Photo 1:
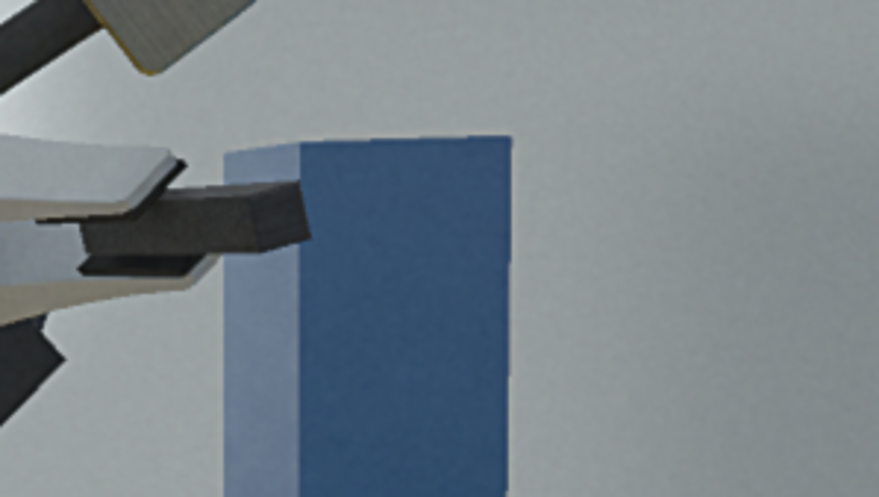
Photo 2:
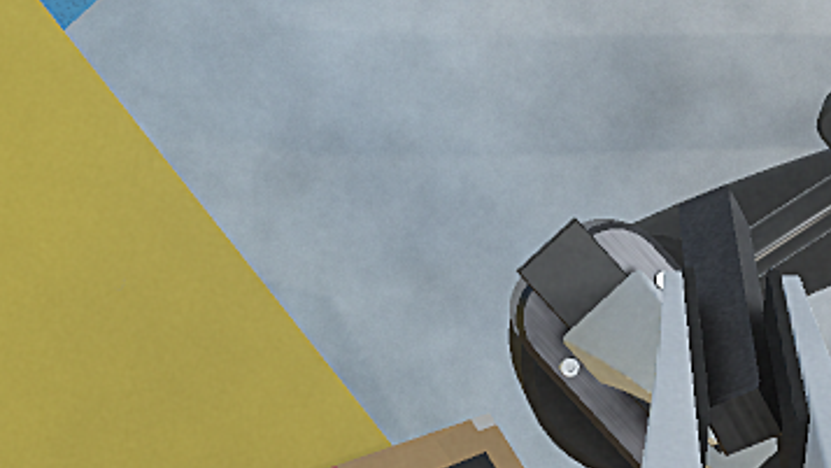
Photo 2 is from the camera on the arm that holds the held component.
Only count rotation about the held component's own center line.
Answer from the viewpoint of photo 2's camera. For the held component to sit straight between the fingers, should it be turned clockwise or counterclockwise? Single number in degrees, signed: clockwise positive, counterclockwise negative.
29
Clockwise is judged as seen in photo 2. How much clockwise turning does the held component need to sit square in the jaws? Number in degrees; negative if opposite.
29
